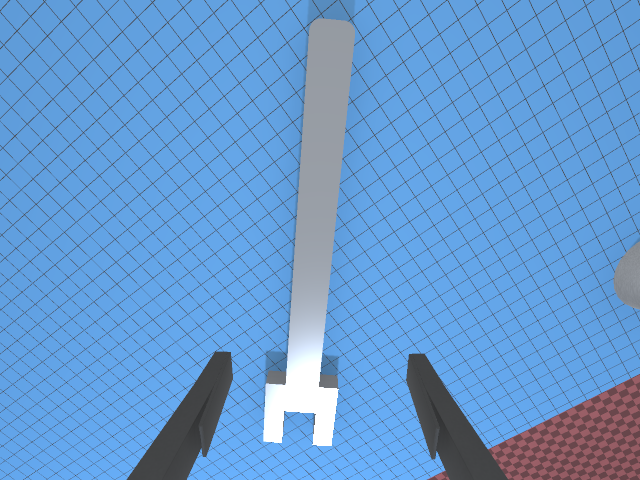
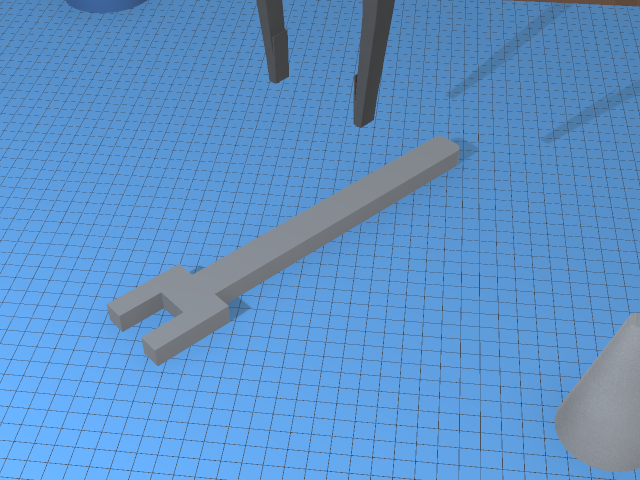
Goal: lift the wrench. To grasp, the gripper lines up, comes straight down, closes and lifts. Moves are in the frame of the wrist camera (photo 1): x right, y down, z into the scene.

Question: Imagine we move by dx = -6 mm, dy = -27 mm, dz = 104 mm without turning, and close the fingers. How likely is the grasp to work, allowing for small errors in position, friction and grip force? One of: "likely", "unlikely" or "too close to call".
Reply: too close to call
